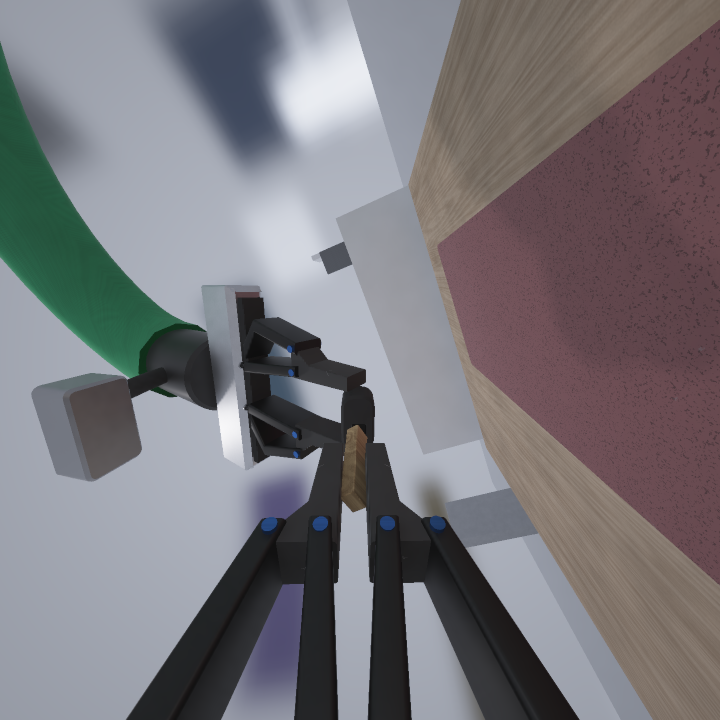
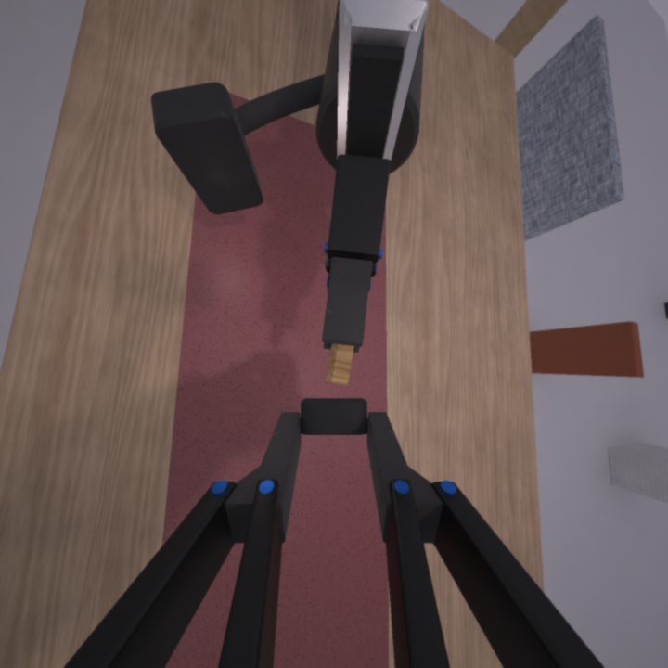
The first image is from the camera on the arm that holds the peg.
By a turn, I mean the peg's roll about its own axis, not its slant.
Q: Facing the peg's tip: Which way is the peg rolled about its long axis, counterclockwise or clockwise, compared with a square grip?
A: clockwise
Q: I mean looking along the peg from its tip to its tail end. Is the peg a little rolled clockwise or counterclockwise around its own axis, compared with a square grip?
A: clockwise
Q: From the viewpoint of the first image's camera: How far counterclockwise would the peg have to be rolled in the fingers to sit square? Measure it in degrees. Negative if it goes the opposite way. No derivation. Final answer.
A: -32.1
